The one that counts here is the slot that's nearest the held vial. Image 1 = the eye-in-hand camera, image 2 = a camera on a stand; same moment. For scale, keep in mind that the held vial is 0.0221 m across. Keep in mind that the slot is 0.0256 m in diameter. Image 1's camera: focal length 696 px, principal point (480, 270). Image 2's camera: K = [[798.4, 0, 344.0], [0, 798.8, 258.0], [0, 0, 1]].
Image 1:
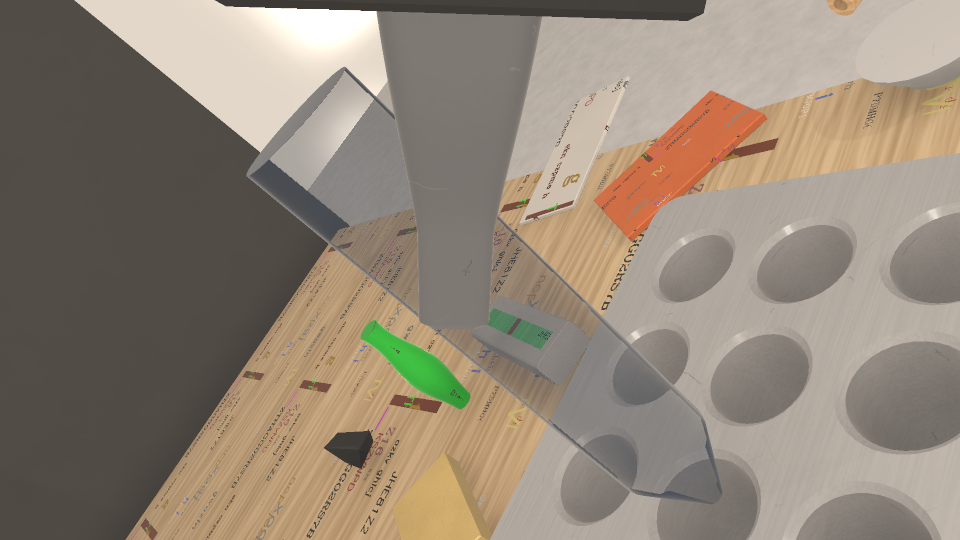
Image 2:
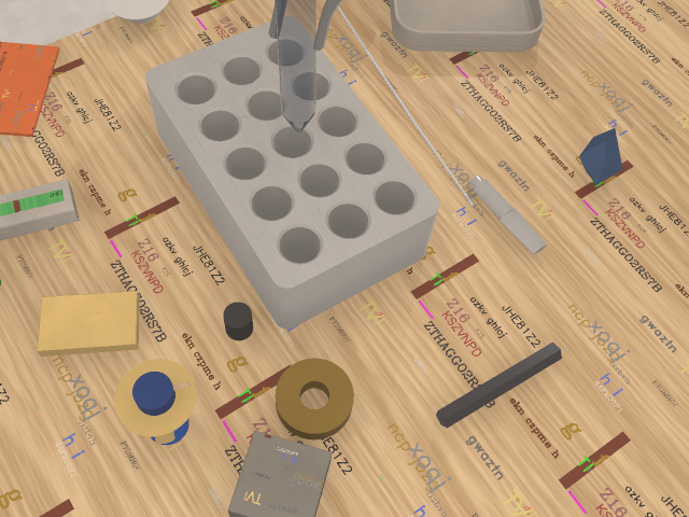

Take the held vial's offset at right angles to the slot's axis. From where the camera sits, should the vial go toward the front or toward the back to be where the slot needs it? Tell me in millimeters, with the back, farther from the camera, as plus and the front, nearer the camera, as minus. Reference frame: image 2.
-4.7 mm
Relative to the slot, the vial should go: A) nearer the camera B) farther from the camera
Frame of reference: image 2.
A
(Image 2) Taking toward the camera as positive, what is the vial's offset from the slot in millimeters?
-4.7 mm
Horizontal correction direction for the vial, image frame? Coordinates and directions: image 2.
left
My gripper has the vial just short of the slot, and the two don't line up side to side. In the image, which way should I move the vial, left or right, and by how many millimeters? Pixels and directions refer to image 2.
Left, 4.2 mm
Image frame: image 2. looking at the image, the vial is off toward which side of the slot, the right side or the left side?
the right side
